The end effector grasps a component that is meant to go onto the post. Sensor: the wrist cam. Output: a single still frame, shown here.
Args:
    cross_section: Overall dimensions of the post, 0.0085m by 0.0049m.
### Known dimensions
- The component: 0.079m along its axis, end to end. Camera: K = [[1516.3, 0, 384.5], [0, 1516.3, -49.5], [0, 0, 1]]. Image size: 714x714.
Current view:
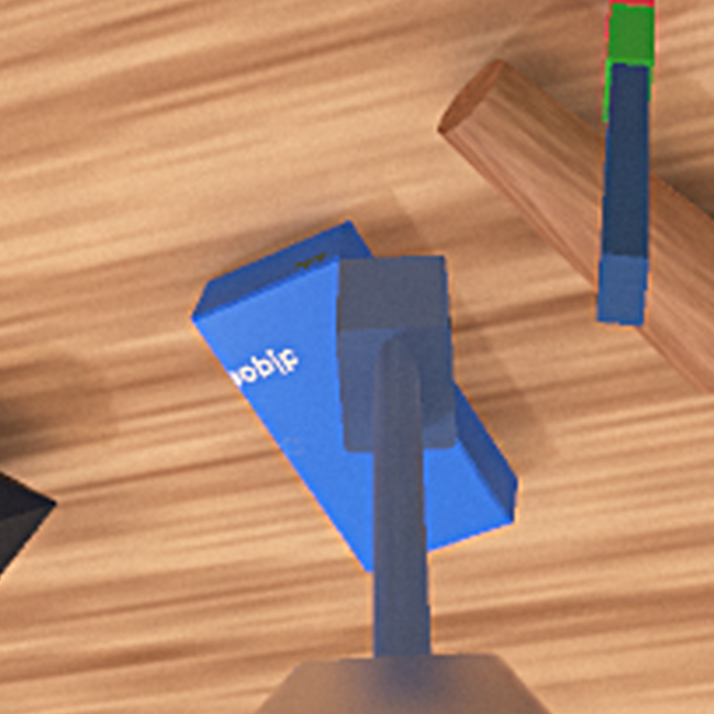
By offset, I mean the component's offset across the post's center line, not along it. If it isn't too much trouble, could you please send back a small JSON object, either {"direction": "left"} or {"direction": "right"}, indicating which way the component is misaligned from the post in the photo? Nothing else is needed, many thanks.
{"direction": "left"}
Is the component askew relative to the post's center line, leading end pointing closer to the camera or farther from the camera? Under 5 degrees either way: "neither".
neither
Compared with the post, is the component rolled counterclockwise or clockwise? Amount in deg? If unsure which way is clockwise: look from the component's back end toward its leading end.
counterclockwise, 4 degrees
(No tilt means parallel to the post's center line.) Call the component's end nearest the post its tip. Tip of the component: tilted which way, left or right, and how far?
10° to the left
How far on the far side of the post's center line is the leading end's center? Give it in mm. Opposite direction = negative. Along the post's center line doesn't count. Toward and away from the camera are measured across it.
+3.8
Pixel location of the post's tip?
(622, 290)
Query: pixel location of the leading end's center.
(395, 314)
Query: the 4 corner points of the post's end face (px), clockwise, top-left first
(602, 253), (649, 258), (642, 327), (596, 321)
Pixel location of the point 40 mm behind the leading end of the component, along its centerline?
(401, 622)
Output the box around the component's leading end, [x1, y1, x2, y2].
[337, 252, 451, 374]
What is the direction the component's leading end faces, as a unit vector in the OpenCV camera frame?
[-0.01, -0.39, 0.92]
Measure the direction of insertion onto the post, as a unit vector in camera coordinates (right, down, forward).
[0.16, -0.37, 0.92]
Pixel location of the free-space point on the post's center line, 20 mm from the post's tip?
(619, 415)
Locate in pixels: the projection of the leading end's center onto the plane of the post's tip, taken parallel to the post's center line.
(403, 284)
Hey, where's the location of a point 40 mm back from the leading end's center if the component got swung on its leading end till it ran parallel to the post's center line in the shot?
(318, 611)
